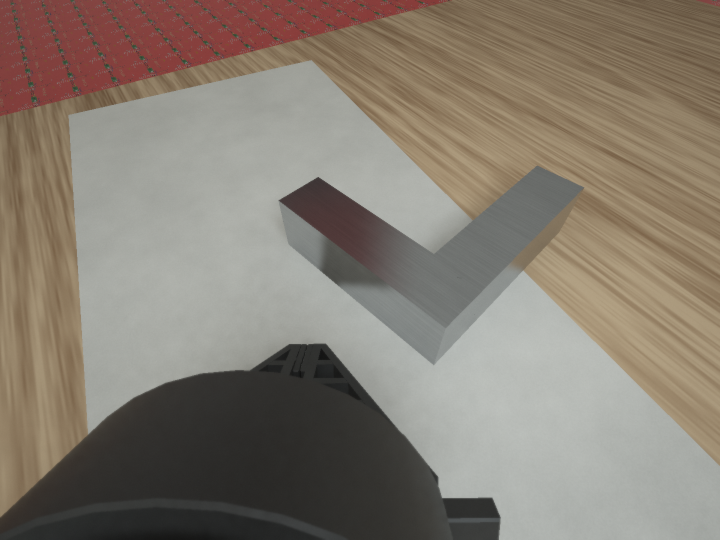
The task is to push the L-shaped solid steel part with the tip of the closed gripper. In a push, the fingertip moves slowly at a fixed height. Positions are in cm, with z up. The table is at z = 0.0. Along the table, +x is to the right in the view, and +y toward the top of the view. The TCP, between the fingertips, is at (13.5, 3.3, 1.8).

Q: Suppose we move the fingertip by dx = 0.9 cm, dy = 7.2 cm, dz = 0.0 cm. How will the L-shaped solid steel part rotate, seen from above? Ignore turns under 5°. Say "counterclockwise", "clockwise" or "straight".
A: clockwise

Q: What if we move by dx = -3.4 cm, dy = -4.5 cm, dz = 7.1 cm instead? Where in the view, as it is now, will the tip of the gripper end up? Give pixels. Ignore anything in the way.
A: (68, 413)
